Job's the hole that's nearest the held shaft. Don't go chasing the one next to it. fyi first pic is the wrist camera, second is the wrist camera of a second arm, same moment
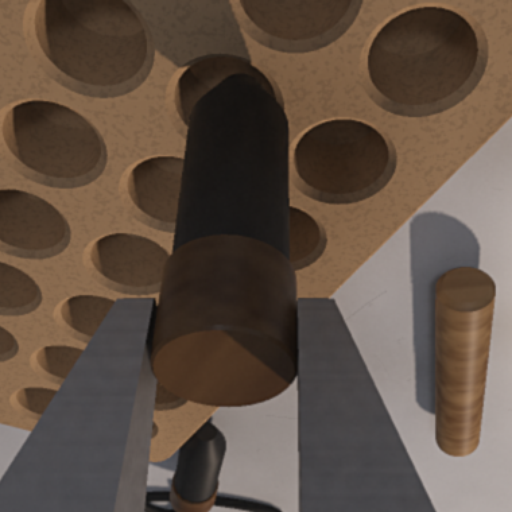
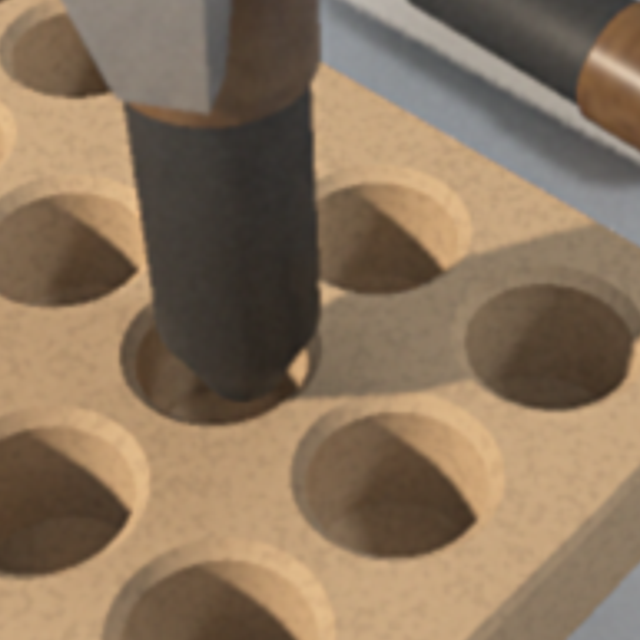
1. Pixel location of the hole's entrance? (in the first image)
(224, 107)
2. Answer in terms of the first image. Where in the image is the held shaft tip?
(240, 92)
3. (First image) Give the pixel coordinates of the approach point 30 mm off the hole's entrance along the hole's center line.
(212, 207)
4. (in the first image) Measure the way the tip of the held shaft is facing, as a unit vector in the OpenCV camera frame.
[0.00, -0.80, 0.60]
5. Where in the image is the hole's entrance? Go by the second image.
(221, 349)
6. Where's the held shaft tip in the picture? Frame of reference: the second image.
(244, 374)
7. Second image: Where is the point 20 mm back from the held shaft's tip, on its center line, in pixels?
(234, 262)
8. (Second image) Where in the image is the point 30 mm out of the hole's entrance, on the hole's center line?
(204, 171)
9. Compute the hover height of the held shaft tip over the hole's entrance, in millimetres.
0
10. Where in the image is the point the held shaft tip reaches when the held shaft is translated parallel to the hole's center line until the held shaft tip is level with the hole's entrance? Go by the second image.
(244, 375)
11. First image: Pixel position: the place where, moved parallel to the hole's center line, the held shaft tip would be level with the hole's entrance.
(241, 91)
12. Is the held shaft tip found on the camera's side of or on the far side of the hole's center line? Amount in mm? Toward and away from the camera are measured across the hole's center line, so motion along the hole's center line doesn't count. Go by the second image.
5 mm to the camera's side
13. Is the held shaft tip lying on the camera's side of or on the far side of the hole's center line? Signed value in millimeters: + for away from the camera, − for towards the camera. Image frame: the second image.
-5
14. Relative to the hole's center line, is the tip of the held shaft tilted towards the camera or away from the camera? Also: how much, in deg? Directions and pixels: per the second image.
1° away
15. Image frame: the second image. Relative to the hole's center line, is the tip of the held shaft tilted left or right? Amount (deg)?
1° right
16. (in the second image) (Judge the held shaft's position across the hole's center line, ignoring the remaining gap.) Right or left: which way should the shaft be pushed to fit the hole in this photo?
It should be pushed to the left.
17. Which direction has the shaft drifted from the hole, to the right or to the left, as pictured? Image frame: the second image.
It has drifted to the right.
